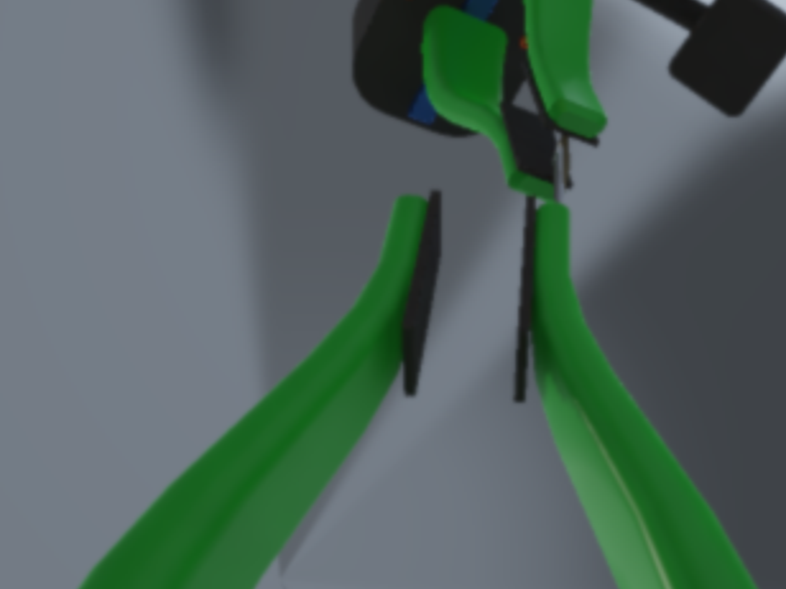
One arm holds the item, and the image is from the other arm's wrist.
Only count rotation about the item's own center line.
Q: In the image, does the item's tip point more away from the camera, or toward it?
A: Toward
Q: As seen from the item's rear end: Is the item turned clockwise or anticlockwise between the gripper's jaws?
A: Clockwise
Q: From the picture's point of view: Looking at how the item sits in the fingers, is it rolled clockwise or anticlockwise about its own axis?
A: Anticlockwise
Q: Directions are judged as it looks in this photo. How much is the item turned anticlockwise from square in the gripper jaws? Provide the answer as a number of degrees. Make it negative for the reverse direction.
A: 31
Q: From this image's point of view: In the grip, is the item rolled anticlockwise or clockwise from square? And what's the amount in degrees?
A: Anticlockwise, 31°
